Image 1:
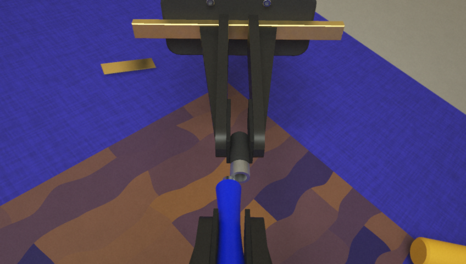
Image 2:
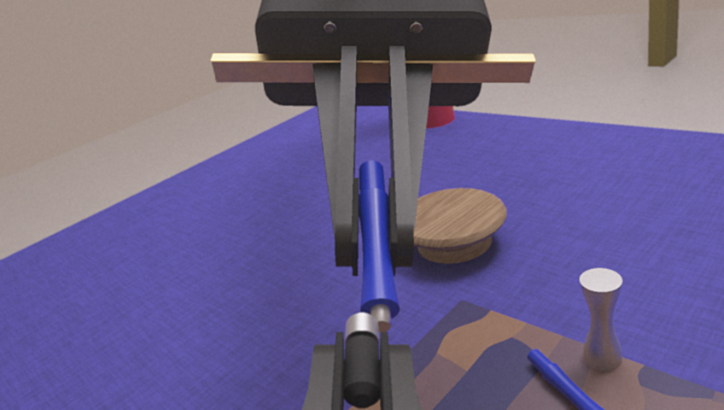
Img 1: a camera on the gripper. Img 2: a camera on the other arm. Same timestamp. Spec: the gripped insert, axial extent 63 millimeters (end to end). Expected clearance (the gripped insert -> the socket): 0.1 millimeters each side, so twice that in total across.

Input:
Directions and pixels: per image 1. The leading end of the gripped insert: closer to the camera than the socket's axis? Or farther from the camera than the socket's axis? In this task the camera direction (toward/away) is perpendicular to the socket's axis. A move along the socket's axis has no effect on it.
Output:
farther
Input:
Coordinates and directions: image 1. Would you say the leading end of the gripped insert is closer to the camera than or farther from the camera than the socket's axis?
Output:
farther
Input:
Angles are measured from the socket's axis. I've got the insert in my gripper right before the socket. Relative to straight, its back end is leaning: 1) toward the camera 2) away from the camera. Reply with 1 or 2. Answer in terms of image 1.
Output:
1
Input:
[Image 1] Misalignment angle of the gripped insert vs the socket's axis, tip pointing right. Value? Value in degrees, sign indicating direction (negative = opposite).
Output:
-2
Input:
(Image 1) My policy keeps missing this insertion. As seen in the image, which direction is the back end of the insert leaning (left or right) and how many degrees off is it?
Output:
Right, 2 degrees
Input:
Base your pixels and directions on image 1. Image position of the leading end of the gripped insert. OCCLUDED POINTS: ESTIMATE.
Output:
(228, 180)
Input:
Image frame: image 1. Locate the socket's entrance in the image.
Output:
(240, 177)
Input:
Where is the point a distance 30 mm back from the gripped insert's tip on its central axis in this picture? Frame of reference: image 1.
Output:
(229, 236)
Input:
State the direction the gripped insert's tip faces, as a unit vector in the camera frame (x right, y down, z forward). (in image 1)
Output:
[-0.03, -0.54, 0.84]
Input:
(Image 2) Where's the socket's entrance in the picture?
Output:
(362, 325)
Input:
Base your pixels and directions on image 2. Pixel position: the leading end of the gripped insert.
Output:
(381, 326)
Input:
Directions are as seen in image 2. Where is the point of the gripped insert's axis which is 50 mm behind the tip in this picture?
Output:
(372, 195)
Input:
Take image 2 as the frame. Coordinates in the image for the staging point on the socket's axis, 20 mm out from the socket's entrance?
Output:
(362, 278)
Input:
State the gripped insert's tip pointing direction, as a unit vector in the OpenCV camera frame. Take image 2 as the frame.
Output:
[0.03, 0.70, -0.72]
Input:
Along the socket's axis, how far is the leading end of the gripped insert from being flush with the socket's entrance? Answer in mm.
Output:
1 mm
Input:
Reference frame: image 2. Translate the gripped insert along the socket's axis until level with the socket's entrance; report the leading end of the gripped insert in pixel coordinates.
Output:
(381, 329)
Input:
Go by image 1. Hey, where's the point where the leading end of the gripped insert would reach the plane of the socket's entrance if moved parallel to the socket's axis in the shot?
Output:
(228, 179)
